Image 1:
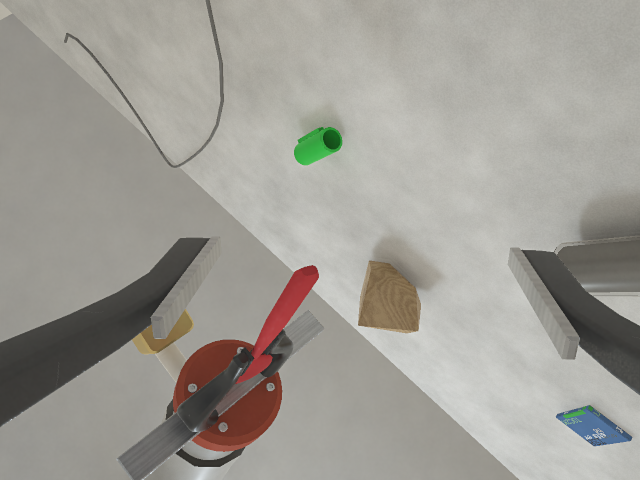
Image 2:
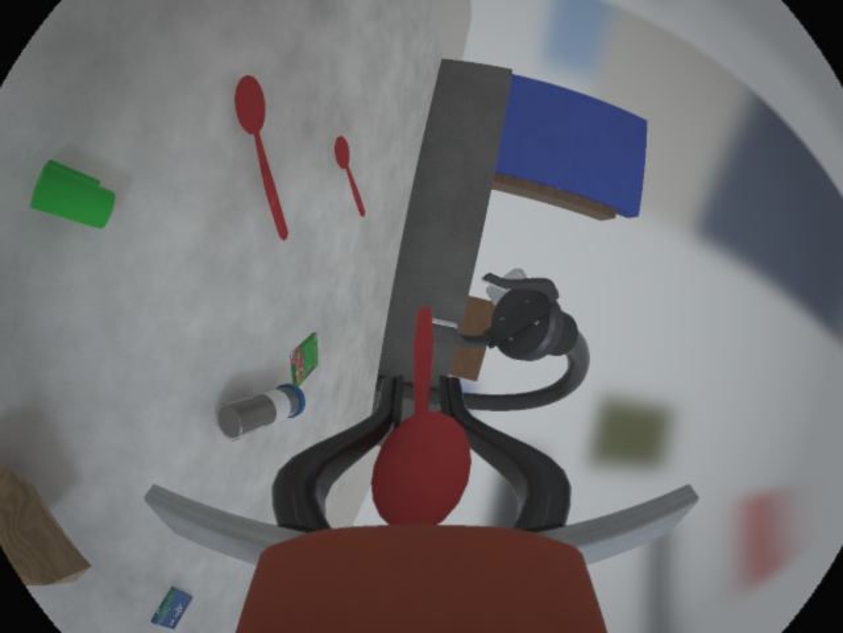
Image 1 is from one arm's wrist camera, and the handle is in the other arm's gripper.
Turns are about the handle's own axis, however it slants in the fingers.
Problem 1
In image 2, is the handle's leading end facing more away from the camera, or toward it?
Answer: away
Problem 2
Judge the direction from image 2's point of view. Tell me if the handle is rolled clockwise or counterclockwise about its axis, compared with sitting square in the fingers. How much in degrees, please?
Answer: counterclockwise, 21°
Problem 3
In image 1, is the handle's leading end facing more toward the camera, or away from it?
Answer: toward
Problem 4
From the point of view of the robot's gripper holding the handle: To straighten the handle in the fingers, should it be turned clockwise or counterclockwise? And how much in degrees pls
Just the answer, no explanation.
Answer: clockwise, 21°
